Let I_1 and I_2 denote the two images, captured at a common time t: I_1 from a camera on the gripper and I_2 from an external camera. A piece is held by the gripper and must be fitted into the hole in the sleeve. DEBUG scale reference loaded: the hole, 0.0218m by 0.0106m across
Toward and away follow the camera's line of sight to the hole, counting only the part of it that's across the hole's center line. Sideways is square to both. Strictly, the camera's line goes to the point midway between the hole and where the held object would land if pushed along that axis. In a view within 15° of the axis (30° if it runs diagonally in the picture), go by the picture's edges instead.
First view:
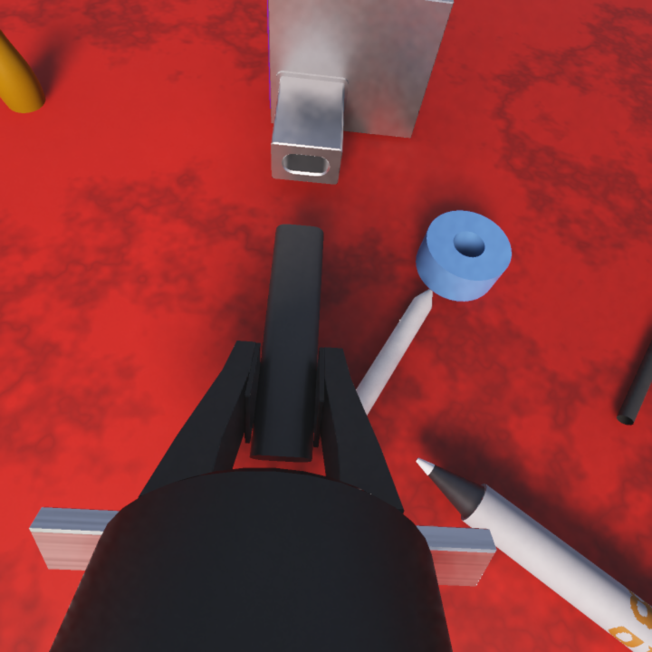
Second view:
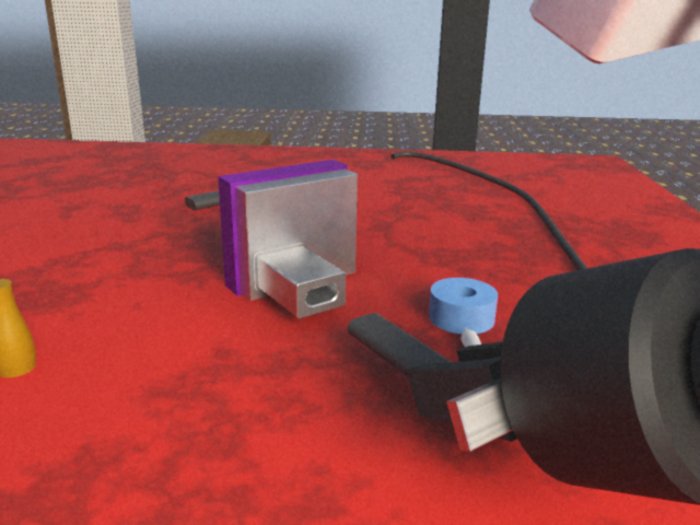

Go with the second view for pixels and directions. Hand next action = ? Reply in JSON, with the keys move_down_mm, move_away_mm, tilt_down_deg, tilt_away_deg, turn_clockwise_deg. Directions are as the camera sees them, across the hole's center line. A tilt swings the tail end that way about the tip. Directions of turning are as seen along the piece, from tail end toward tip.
{"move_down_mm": 0.1, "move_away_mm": 0.2, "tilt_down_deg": 0, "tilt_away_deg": 0, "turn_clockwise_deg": 0}
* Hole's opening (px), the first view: [305, 165]
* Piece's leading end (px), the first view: [299, 232]
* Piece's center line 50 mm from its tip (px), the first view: [291, 335]
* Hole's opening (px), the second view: [322, 295]
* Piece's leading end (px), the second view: [363, 323]
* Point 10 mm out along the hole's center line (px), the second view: [331, 301]
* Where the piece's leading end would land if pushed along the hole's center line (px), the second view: [322, 294]
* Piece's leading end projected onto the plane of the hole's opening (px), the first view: [305, 164]

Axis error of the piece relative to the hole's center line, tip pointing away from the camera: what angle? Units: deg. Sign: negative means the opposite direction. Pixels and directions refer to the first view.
0
